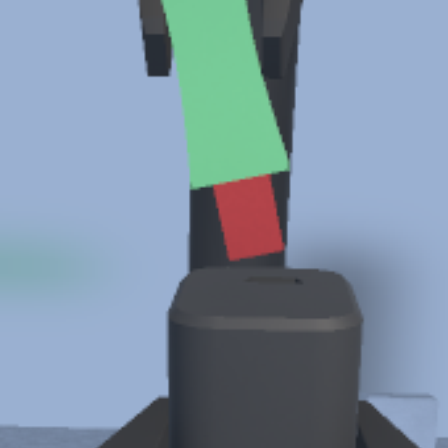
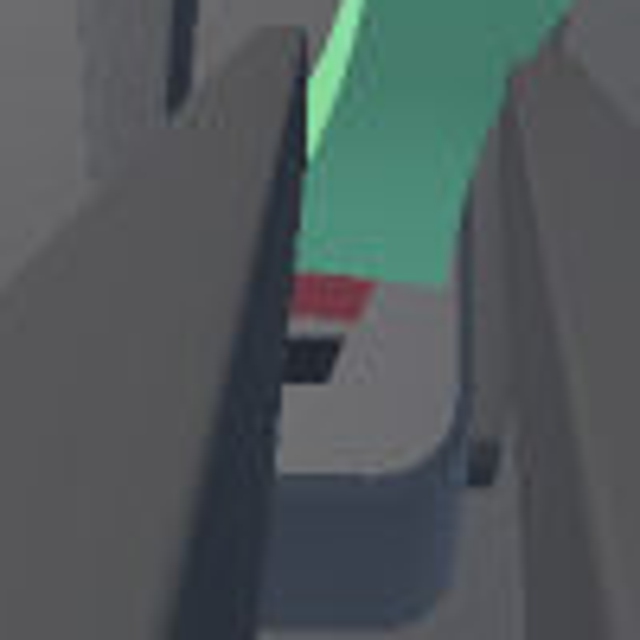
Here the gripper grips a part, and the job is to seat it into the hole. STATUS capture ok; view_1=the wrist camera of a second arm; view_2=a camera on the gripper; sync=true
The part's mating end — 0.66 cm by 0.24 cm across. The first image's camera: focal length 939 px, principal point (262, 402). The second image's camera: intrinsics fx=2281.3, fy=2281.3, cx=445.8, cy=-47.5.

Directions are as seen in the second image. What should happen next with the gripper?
Swing the part's rear end 13° to the left and 4° toward the viewer, pivoting on its leading end. Move the part 2 mm to the left and 2 mm toward the viewer. Then slide it straight in.
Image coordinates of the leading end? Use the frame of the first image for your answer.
(256, 252)
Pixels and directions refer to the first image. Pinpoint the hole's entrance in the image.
(273, 280)
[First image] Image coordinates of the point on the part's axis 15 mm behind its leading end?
(230, 125)
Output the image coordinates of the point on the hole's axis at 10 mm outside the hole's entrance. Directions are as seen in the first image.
(275, 197)
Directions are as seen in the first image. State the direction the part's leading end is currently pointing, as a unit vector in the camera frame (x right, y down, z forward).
[0.19, 0.89, 0.41]
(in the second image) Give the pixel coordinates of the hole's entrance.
(284, 358)
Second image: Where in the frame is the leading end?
(318, 301)
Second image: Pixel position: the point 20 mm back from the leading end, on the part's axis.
(389, 129)
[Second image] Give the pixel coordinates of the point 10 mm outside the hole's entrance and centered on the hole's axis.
(278, 293)
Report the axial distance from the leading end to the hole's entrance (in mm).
4 mm
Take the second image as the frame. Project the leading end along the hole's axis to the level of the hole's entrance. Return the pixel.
(319, 325)
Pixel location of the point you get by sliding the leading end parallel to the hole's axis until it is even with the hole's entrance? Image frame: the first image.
(256, 283)
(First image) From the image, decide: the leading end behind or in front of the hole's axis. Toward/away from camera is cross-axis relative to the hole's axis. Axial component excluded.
in front
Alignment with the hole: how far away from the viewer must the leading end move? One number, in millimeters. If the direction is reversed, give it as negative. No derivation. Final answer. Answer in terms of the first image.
2
